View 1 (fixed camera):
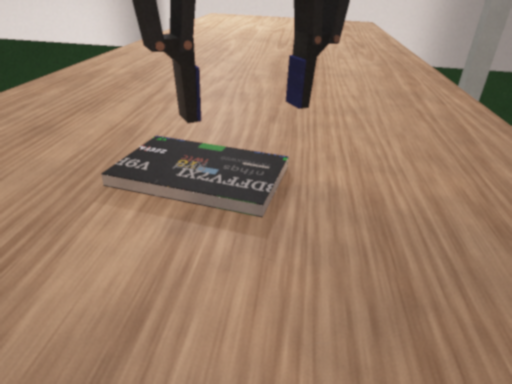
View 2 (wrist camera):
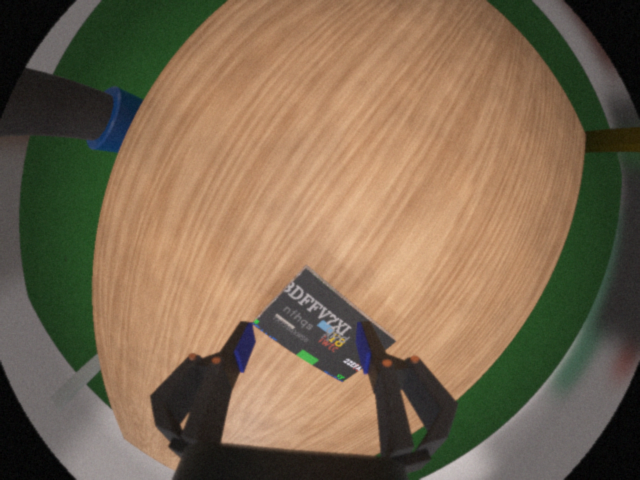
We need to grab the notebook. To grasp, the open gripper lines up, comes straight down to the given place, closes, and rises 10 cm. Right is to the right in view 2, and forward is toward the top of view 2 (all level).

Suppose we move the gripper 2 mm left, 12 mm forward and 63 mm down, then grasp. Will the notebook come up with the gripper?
No.
